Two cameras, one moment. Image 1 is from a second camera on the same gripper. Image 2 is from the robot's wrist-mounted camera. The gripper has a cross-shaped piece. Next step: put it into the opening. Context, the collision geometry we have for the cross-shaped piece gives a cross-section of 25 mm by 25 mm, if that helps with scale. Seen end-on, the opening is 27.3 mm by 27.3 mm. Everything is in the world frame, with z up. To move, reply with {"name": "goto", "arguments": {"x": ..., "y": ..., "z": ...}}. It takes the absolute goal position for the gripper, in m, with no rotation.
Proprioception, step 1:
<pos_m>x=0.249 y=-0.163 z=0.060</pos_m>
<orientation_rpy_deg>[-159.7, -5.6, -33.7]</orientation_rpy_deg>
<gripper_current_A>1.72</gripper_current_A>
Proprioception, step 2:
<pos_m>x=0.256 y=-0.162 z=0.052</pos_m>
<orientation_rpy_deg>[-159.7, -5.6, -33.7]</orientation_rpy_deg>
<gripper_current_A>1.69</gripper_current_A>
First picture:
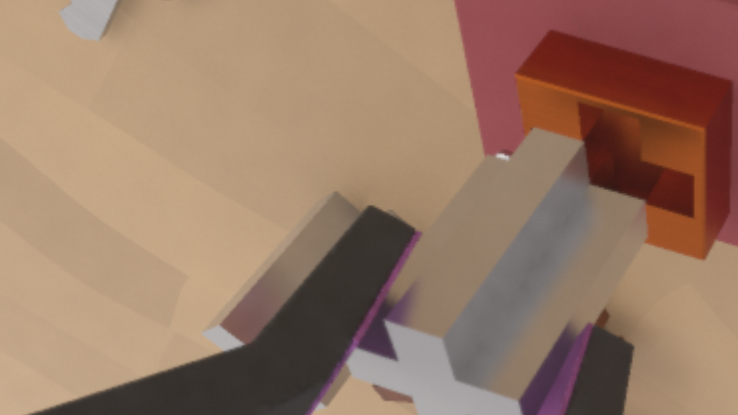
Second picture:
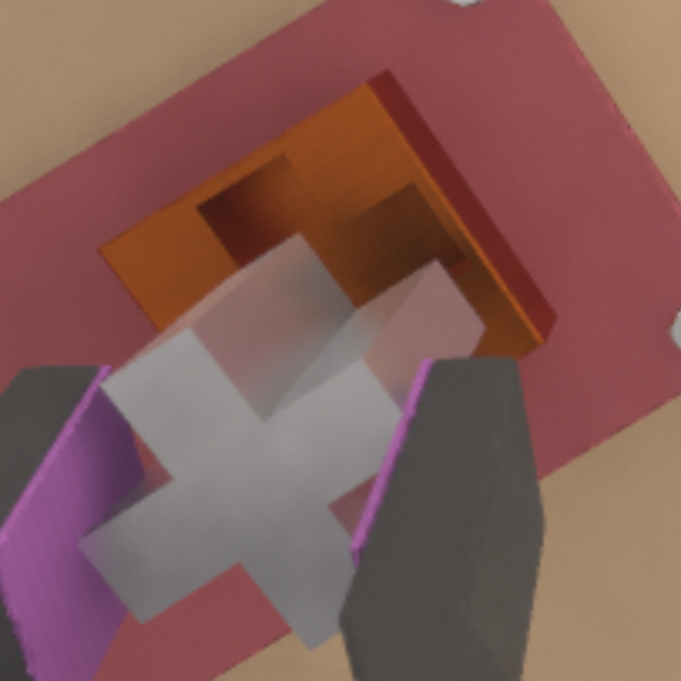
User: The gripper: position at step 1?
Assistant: x=0.249 y=-0.163 z=0.060
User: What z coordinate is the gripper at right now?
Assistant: 0.052 m
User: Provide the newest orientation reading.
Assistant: [-159.7, -5.6, -33.7]
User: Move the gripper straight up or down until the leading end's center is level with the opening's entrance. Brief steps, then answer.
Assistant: Now at x=0.256 y=-0.162 z=0.052
Move by x=0.000 y=0.000 z=-0.011
x: 0.256 + 0.000 = 0.256
y: -0.162 + 0.000 = -0.162
z: 0.052 - 0.011 = 0.041
Answer: {"name": "goto", "arguments": {"x": 0.256, "y": -0.162, "z": 0.041}}
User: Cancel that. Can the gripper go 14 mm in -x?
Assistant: {"name": "goto", "arguments": {"x": 0.242, "y": -0.162, "z": 0.052}}
